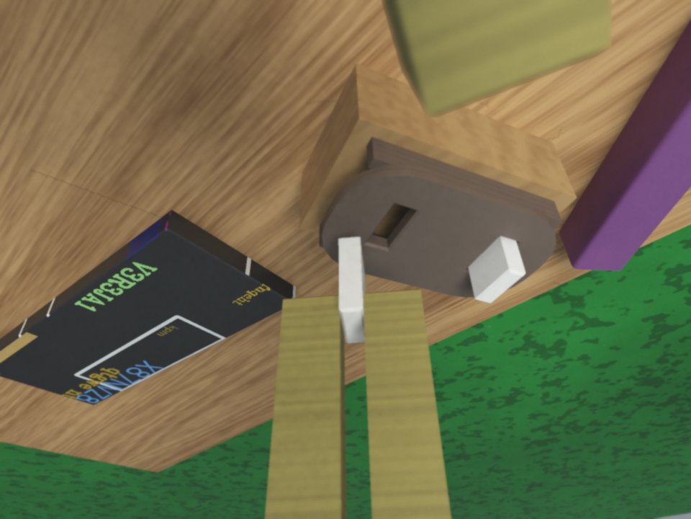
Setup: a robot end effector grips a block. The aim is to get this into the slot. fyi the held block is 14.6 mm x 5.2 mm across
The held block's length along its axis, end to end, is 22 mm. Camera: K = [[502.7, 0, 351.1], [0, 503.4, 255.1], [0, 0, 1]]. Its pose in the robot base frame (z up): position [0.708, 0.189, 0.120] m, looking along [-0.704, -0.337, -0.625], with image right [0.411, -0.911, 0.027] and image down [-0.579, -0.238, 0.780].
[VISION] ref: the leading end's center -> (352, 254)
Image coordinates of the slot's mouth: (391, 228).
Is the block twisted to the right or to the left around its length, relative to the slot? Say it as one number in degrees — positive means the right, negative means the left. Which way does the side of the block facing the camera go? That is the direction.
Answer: -30
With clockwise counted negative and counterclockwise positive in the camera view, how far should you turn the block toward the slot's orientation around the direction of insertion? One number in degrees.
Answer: -30°
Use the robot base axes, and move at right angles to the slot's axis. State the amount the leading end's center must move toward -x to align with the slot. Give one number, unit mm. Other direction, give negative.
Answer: -9.2
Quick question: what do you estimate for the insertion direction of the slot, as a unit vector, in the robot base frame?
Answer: [0.00, 0.00, -1.00]
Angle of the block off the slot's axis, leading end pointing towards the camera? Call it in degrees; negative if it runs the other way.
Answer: -1
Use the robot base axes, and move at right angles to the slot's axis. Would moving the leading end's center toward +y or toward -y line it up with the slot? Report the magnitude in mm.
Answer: 6.8 mm -y
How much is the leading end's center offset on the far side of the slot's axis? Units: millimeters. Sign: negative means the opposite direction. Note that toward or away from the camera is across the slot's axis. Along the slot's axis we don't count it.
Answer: 4.8
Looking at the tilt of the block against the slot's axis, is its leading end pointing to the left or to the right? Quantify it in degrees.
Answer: 0°
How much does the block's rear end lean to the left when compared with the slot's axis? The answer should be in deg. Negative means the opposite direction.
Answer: 0
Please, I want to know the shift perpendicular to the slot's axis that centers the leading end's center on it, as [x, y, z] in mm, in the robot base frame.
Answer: [9.2, -6.8, 0.0]
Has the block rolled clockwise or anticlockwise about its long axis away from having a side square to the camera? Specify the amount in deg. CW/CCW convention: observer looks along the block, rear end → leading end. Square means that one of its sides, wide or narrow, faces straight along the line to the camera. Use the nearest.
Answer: 4° anticlockwise
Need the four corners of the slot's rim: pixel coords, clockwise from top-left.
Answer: (394, 205), (417, 212), (387, 249), (366, 243)
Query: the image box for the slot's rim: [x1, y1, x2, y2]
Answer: [366, 205, 417, 249]
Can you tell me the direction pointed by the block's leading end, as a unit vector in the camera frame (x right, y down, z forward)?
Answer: [-0.02, -0.77, 0.64]
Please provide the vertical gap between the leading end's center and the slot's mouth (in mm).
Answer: 3.8
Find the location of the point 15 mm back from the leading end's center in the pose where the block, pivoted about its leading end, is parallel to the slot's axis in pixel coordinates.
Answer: (353, 304)
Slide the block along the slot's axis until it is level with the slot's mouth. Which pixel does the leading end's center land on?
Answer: (351, 243)
